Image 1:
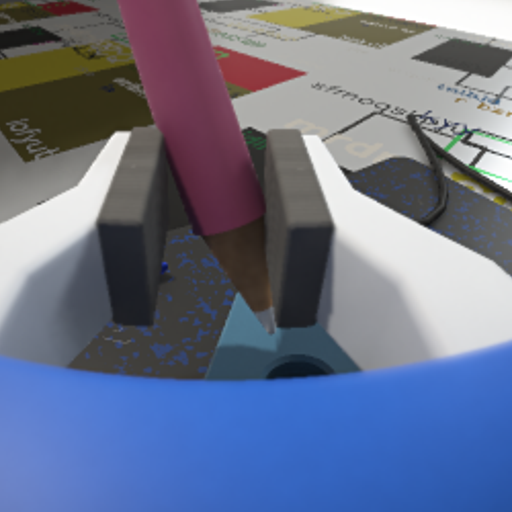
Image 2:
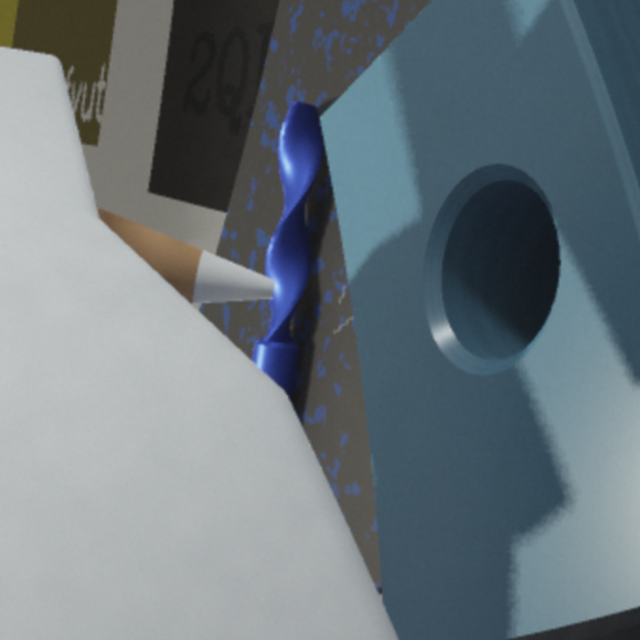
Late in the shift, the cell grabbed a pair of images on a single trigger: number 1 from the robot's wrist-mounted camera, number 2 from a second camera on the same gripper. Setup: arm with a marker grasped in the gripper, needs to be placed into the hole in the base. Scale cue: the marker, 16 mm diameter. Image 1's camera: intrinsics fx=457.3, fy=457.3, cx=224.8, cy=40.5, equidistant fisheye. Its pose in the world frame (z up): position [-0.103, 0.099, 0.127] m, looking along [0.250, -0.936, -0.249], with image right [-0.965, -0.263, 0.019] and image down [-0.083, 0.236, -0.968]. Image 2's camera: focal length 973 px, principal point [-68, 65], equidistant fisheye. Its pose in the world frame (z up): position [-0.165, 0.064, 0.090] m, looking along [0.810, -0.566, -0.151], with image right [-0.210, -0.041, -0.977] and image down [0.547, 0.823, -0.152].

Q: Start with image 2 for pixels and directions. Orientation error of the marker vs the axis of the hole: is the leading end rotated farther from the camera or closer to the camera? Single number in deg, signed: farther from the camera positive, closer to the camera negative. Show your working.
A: If it were straight, the marker would be seen about 60° from end-on
It's seen about 90° from end-on
Its back end leans 90 - 60 = 30° farther from the camera, so its leading end points closer to the camera
So: -30
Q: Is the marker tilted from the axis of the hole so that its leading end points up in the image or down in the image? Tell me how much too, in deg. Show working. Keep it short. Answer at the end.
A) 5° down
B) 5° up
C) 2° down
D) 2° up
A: Leading end at [274, 289]
10 mm back along its center line: [164, 270]
If it were straight, that would be at [171, 281]
The difference has a component of 9.0 px up in the image
At about 11.56 px/mm, that's 9.0 / 11.56 = 0.8 mm
Its back end leans asin(0.8 / 10) = 5° that way, so its leading end points down in the image
So: A
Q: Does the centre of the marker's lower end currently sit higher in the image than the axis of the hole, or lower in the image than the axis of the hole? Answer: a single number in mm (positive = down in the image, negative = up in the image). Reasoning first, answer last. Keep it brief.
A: Leading end at [274, 289], hole at [487, 269]
Gap along the axis ≈ 18.4 mm
Pushed straight in, it lands at [433, 300]
Its miss has a component of 33.8 px down in the image
Scale that way ≈ 10.82 px/mm
Offset = 33.8 / 10.82 = 3.1 mm
So: 3.1
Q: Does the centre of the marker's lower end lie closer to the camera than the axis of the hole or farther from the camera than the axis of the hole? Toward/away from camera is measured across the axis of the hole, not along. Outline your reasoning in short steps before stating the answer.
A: Image 2: leading end at [274, 289], hole at [487, 269]
Image 1: leading end at [272, 332], hole at [299, 383]
Let g be the gap along the axis, d the offset away from image 2's camera, and s the offset downward in image 2
s ≈ 3.1 mm
In image 2 it looks 18.5 mm out along the axis: 0.74 g + 0.68 d - 0.02 s = 18.5
In image 1 it looks -8.1 mm across the axis (right is positive): -0.92 d - 0.39 s = -8.1
Solving: g = 18.2 mm, d = 7.5 mm
So: Farther
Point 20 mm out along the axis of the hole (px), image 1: [310, 334]
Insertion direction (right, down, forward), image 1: [-0.02, 0.97, 0.25]
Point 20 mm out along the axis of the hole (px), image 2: [306, 255]
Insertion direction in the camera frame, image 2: [0.98, 0.15, 0.15]
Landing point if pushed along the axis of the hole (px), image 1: [265, 377]
